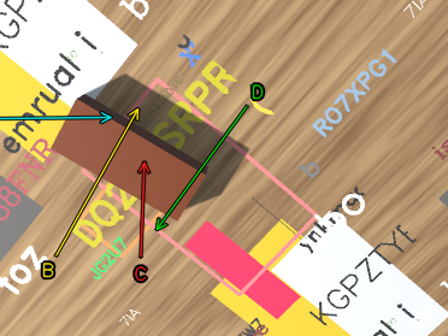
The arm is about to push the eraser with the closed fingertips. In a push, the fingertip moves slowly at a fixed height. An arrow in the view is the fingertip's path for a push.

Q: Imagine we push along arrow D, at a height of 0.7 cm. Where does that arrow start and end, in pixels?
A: From [246, 106] to [156, 229]

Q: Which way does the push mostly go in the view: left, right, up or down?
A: down

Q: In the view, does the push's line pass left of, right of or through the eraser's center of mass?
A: Right of it

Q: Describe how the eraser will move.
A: It slides, and turns clockwise by about 55° (seen from above).
